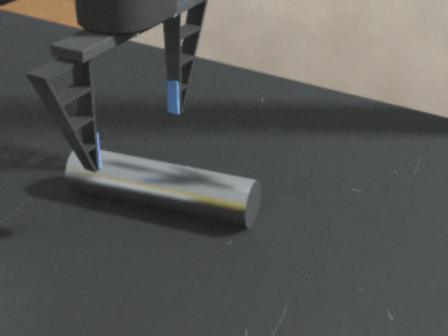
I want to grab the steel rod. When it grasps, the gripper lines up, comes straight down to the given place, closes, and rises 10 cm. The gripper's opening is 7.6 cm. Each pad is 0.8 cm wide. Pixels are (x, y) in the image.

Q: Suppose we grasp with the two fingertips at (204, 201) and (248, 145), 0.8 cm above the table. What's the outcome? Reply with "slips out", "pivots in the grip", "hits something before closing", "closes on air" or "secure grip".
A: hits something before closing
